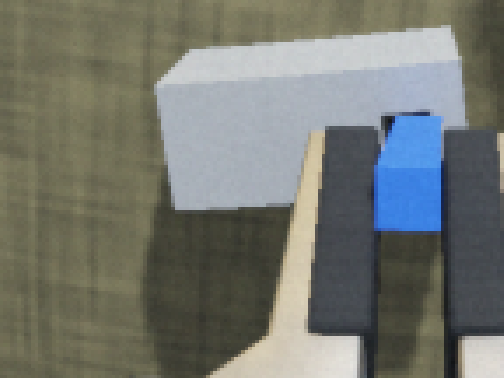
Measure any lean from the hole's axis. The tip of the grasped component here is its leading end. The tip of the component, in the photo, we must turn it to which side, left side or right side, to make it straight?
left
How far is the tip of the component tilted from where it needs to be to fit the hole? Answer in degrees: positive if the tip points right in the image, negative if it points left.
+2°
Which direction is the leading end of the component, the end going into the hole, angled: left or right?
right
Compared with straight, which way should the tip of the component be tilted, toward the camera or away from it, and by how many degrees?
Toward the camera, 9°
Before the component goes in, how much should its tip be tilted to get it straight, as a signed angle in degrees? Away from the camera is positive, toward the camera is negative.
-9°
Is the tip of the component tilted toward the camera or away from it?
away
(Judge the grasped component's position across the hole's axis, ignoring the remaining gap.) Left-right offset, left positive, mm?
-1.9 mm
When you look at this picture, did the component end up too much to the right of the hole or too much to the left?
right
